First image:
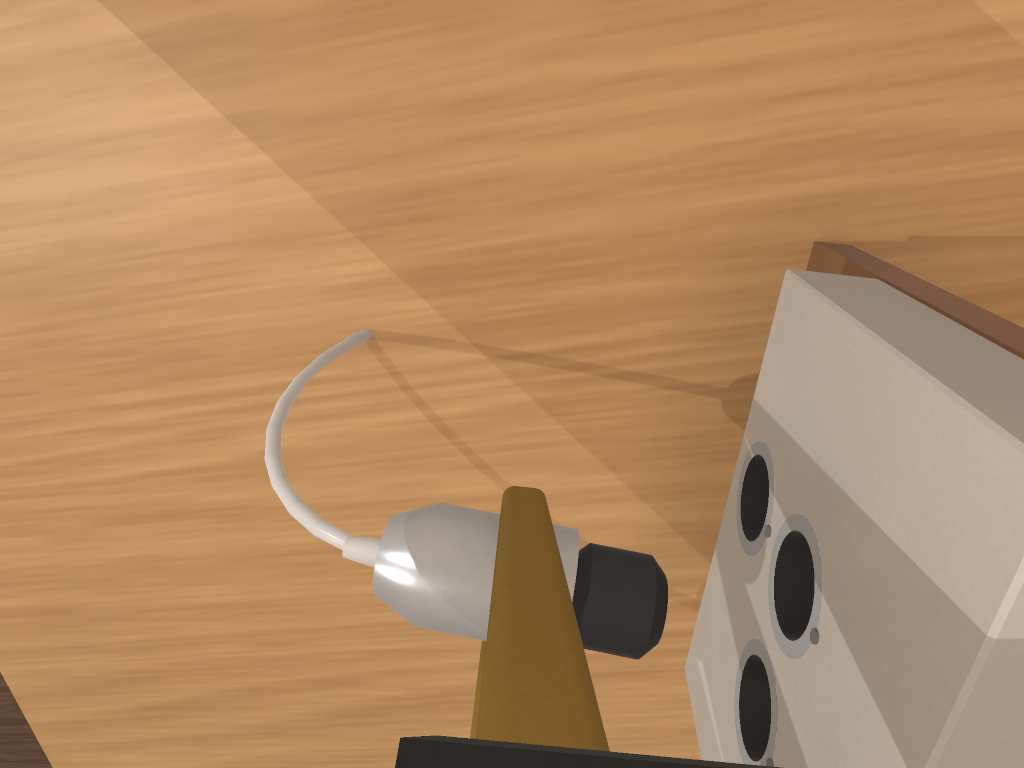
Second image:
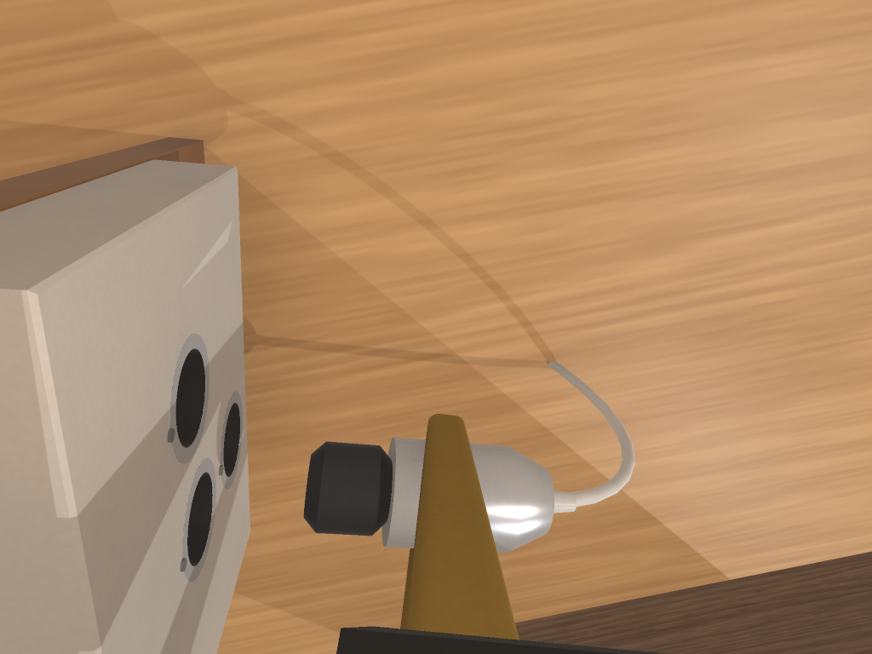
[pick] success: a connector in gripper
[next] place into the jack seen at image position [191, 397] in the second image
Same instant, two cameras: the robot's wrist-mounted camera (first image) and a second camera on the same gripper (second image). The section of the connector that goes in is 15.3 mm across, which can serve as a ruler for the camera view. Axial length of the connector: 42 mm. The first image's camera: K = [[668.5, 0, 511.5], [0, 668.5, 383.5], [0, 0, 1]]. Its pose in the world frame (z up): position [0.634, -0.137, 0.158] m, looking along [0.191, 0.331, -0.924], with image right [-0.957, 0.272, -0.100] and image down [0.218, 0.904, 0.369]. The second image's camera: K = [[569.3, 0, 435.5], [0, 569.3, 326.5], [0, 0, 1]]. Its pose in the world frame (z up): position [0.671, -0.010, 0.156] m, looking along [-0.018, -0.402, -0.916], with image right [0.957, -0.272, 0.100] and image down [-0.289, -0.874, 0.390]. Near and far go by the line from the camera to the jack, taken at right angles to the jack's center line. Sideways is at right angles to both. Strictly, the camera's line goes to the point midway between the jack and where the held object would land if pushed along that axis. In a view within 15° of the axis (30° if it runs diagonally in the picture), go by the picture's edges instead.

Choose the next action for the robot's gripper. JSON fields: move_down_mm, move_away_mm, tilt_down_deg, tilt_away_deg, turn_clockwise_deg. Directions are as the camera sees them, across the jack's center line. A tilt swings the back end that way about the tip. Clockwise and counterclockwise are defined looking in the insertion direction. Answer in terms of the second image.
{"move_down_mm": -13.7, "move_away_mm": -9.1, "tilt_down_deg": -3, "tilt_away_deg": -2, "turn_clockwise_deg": 0}
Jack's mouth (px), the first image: (754, 706)
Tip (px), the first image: (658, 608)
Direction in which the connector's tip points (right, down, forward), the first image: [0.98, 0.19, -0.03]
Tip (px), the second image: (307, 485)
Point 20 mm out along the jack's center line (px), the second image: (320, 401)
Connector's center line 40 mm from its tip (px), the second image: (529, 499)
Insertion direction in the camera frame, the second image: [-0.99, -0.05, -0.13]
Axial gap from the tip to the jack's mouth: 0.0182 m
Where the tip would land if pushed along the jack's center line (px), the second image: (197, 483)
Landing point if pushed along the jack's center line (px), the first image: (780, 626)
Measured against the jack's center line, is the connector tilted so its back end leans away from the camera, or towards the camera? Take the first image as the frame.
Towards
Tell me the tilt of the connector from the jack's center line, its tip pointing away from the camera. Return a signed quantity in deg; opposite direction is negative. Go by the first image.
2
